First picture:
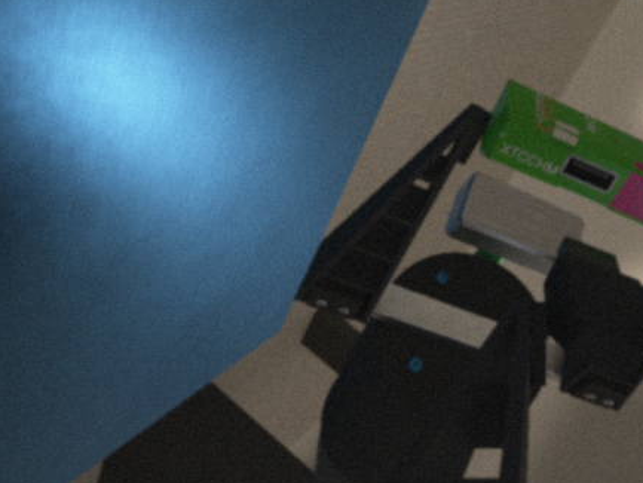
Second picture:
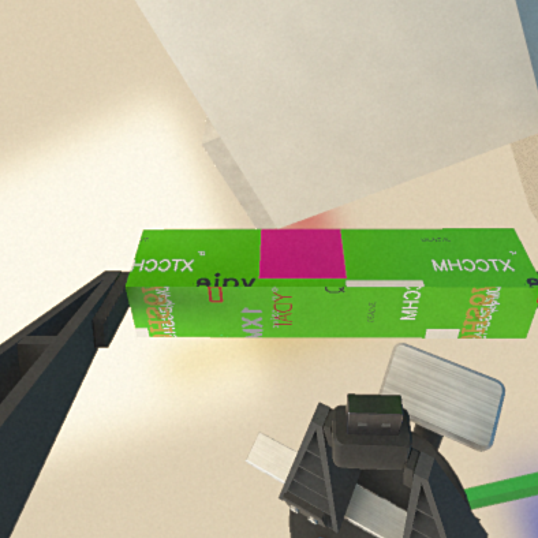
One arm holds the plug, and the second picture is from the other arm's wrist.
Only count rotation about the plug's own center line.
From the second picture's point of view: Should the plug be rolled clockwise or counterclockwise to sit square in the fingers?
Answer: clockwise
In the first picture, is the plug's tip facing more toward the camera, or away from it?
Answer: away
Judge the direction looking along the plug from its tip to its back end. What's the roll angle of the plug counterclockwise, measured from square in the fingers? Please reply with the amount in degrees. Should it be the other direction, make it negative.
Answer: +25.4
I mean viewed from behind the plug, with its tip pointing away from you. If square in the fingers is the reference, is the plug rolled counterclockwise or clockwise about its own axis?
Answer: clockwise
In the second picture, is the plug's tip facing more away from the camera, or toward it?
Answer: toward
